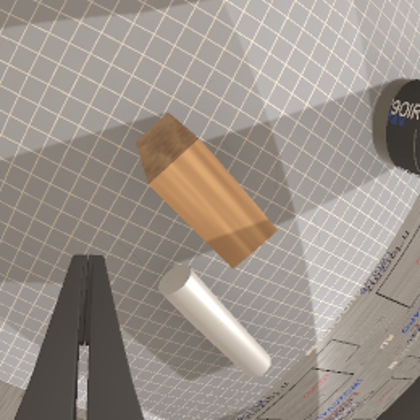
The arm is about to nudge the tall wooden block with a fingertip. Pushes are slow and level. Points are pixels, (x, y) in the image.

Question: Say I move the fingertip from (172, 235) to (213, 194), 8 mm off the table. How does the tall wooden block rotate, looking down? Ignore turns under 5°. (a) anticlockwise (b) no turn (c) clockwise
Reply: a
